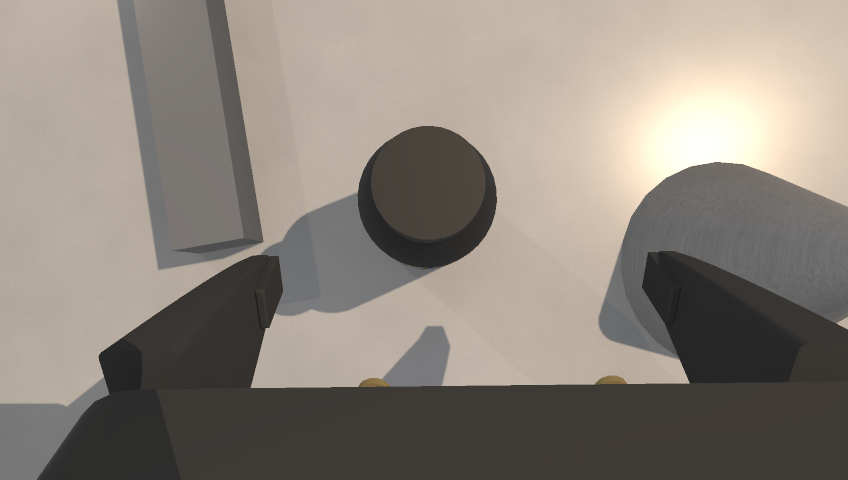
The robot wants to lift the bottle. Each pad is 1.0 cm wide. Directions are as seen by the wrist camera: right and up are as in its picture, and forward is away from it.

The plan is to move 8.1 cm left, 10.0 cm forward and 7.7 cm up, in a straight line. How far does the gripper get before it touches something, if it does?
About 6.1 cm
